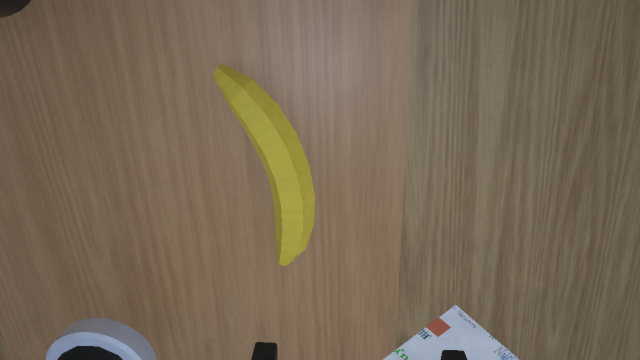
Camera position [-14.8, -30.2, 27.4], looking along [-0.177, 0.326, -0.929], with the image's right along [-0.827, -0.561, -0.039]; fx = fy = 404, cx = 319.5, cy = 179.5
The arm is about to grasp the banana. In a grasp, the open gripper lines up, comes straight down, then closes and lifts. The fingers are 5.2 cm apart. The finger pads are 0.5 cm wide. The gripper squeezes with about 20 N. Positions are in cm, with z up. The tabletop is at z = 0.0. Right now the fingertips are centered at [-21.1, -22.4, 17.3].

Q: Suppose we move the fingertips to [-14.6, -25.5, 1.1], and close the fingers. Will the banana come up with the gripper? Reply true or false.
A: false

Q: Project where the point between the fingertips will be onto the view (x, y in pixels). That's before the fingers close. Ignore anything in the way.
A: [291, 82]

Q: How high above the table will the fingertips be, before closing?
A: 1.1 cm
